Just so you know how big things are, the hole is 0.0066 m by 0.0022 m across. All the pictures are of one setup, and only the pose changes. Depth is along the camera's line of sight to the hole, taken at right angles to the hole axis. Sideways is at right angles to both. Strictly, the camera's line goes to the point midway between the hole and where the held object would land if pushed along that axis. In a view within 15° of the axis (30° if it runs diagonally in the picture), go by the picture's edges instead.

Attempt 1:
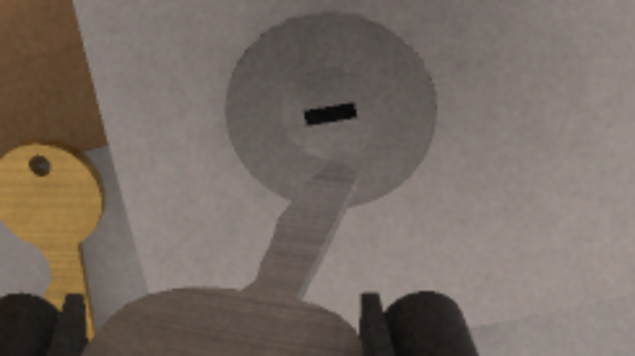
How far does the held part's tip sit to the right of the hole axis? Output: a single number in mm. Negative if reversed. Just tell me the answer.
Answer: 1.7
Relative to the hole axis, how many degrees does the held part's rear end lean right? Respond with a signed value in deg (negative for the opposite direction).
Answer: -9
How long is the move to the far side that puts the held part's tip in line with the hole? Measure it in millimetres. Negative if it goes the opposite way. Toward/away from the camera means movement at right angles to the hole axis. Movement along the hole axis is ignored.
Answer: -3.9
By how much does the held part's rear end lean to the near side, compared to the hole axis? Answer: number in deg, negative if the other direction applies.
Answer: -2
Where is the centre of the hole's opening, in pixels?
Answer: (330, 114)

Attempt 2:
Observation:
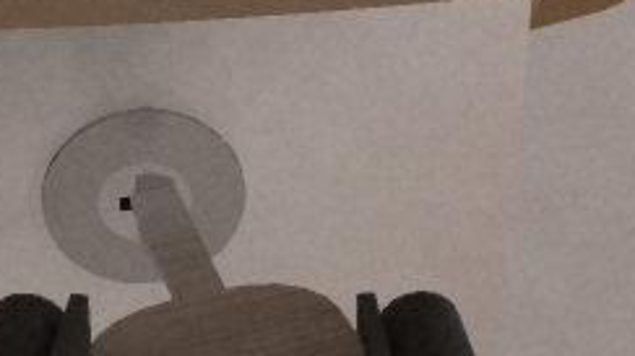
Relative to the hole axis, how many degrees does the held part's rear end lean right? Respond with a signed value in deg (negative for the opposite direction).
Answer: 4
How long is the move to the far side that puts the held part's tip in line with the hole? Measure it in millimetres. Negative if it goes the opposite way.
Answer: 8.0
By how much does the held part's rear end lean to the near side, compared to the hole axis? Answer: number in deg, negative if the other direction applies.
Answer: 7
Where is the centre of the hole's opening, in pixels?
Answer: (144, 202)

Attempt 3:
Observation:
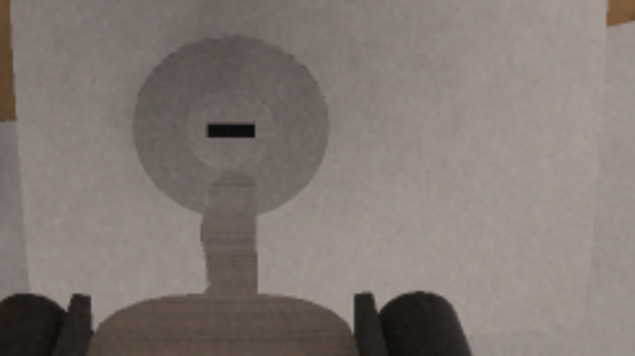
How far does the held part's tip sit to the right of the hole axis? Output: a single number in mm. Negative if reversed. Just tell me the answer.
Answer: 0.0
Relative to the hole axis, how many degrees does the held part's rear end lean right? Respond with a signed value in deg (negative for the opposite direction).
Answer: 0
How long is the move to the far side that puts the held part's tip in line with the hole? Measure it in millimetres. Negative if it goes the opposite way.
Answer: 0.0
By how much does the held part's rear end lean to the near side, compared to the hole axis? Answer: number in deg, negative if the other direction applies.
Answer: 0
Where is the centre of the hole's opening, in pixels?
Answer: (230, 130)

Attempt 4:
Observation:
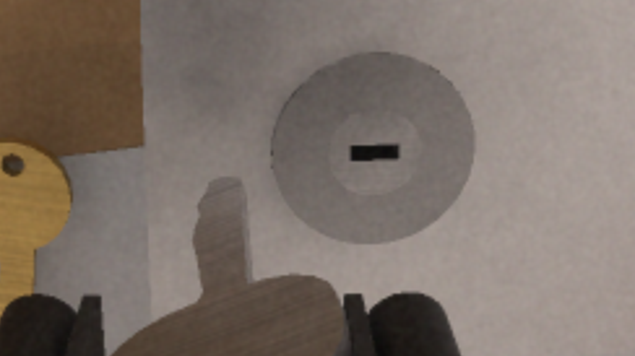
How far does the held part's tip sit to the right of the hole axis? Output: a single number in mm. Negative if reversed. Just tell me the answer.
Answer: -20.0
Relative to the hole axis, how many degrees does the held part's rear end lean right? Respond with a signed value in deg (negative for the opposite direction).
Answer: 0
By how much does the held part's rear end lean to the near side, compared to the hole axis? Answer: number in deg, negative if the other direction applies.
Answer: 0
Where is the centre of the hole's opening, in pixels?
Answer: (374, 152)

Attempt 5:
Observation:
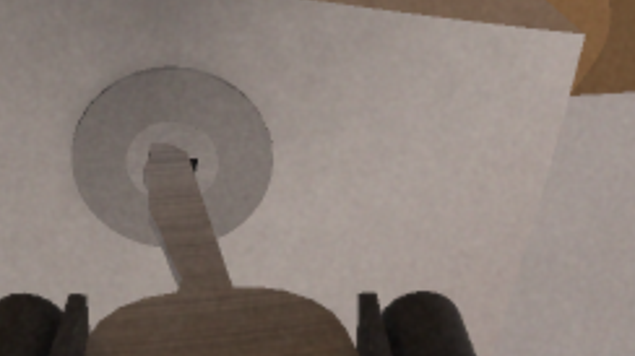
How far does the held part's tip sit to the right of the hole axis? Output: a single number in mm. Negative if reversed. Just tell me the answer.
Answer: -1.8
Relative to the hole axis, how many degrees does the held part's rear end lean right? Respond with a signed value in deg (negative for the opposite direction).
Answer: 8
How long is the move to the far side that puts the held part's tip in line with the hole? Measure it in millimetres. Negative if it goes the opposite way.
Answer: 7.5
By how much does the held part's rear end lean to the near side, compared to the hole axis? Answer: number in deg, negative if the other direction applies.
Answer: -1
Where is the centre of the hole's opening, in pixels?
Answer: (172, 162)

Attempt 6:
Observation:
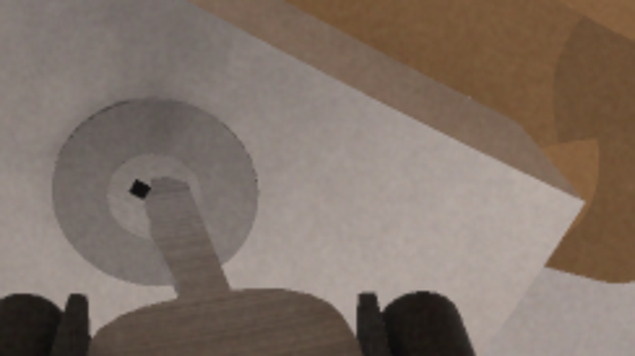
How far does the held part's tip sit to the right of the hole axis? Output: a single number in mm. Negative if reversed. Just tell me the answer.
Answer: 0.4
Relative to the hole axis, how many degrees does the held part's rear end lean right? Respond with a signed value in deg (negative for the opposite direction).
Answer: 9
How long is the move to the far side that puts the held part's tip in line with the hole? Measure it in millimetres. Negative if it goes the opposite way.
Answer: 5.1
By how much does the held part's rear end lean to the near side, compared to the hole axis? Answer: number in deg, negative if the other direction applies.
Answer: 2
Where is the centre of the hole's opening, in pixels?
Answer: (154, 197)

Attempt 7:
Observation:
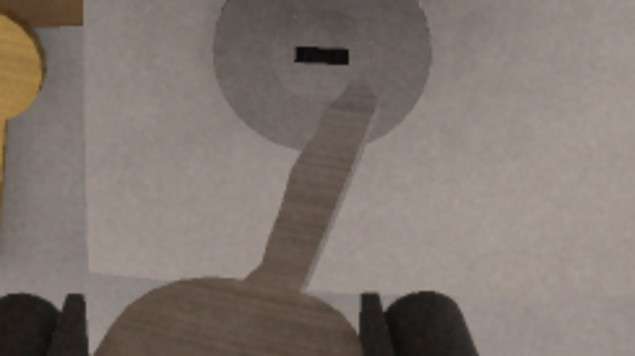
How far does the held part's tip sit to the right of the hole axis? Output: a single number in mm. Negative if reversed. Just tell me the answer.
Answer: 4.4
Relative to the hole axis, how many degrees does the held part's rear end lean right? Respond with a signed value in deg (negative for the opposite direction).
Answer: -15
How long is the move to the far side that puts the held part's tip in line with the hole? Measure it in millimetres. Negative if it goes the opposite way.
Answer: -0.5
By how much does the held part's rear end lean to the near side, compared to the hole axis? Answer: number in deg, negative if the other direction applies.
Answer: -15
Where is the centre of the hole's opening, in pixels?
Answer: (321, 55)

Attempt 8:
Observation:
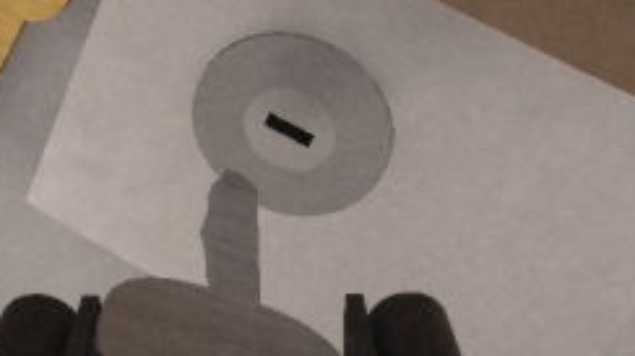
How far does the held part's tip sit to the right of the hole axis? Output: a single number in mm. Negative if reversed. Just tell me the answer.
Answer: -3.0
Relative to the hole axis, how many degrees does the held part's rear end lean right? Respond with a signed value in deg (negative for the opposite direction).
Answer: 12
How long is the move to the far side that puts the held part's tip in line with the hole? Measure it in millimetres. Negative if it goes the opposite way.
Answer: -3.4
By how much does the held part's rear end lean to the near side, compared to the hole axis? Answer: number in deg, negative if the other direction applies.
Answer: 17
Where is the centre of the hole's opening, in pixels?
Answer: (289, 129)
